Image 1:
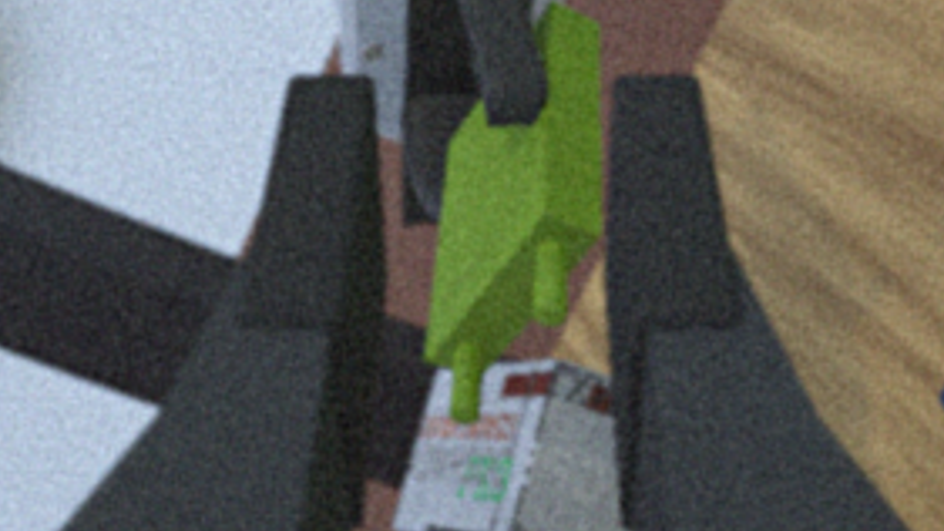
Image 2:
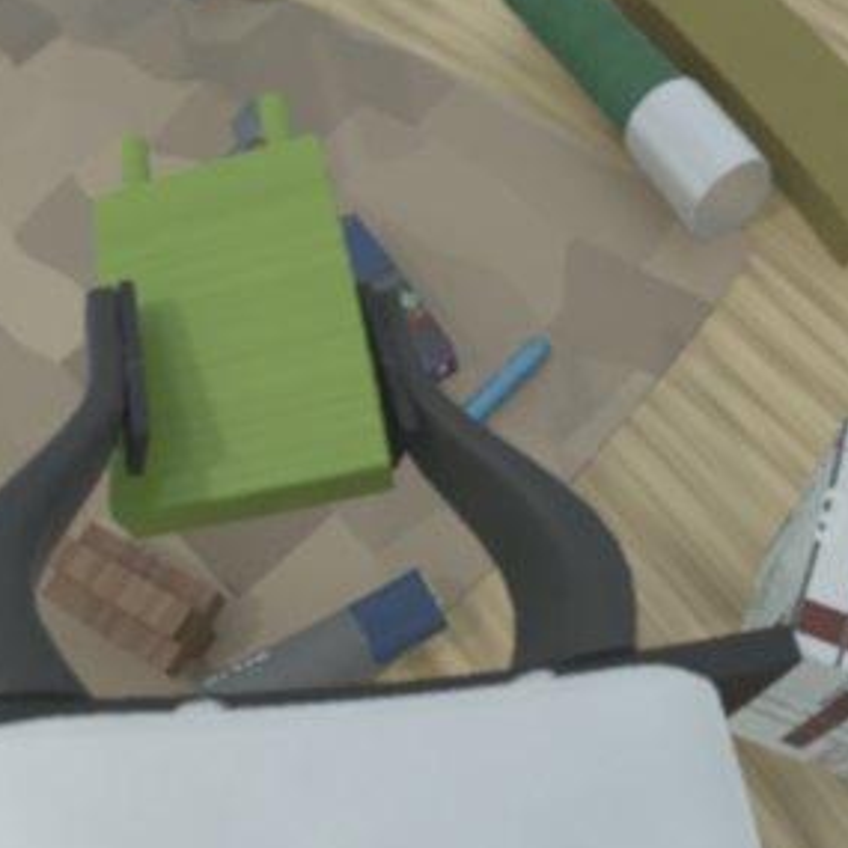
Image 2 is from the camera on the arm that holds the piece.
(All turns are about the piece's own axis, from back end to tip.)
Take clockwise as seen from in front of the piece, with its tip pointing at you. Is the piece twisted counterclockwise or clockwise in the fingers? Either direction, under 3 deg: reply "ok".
clockwise
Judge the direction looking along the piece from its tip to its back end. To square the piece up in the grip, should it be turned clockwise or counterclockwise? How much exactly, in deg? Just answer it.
counterclockwise, 26 deg
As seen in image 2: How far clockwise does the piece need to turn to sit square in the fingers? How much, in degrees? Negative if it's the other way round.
+26
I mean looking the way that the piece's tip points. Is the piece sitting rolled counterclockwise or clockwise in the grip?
counterclockwise
